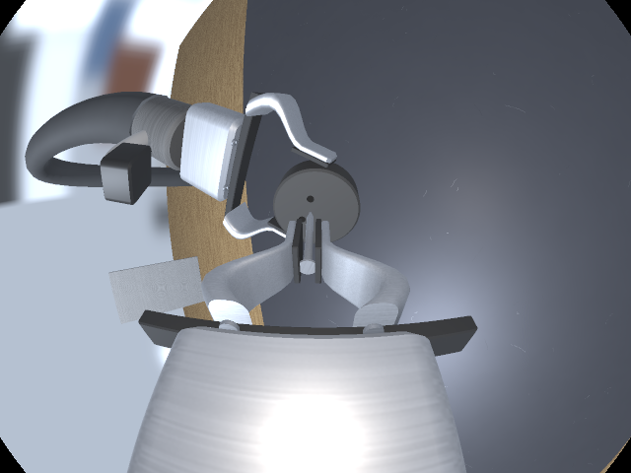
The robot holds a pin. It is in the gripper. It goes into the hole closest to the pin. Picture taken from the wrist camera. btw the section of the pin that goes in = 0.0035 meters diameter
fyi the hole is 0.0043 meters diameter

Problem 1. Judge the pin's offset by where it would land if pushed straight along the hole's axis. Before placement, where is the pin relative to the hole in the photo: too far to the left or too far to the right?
It's too far to the right.

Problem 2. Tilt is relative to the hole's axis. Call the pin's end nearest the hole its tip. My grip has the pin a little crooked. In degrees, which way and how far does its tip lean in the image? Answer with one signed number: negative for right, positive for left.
3.2°

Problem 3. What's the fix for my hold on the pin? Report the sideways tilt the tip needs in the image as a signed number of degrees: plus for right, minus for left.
3.2°

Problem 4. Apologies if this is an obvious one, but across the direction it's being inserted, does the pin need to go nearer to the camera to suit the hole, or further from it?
nearer

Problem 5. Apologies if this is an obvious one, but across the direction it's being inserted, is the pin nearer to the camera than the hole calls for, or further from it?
further

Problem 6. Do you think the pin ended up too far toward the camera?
No
